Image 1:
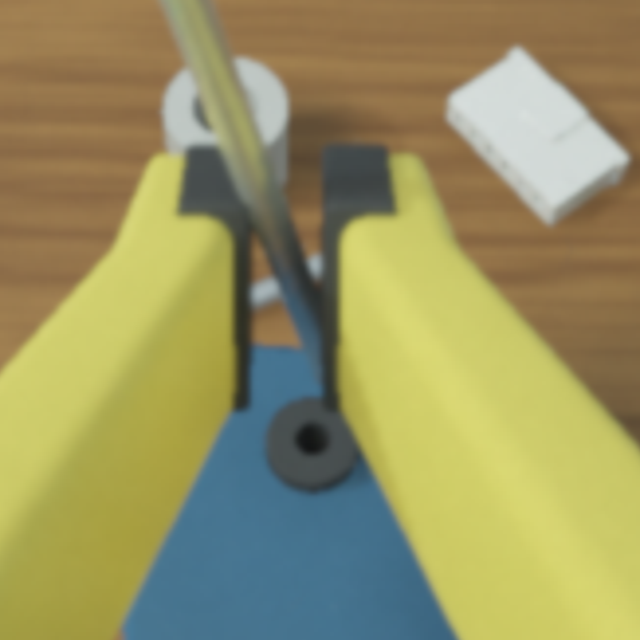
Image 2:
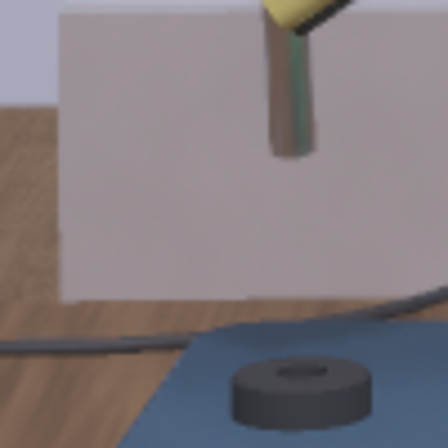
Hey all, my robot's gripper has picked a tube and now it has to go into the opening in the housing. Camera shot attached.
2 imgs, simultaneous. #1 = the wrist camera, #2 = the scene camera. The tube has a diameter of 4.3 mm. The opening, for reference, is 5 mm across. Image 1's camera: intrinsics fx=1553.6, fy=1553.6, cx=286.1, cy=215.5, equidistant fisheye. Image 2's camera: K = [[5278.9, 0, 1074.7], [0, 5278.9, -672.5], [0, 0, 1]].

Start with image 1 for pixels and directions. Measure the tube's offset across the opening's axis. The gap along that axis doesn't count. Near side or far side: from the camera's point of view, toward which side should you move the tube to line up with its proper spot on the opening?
Near side

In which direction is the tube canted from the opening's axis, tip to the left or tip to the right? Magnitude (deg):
right, 11°

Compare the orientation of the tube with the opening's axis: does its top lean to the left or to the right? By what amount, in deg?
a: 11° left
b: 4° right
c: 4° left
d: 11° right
a

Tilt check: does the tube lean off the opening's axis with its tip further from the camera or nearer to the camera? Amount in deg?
nearer, 1°
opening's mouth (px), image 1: [312, 439]
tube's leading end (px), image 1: [330, 371]
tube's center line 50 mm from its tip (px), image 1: [244, 150]
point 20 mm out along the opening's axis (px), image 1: [315, 379]
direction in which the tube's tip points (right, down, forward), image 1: [0.19, 0.52, 0.83]
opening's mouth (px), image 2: [301, 371]
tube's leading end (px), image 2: [293, 149]
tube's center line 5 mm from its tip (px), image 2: [290, 100]
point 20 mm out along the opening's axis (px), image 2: [300, 161]
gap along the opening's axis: 20.8 mm
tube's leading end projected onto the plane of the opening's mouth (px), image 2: [294, 366]
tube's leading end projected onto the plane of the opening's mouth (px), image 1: [326, 433]
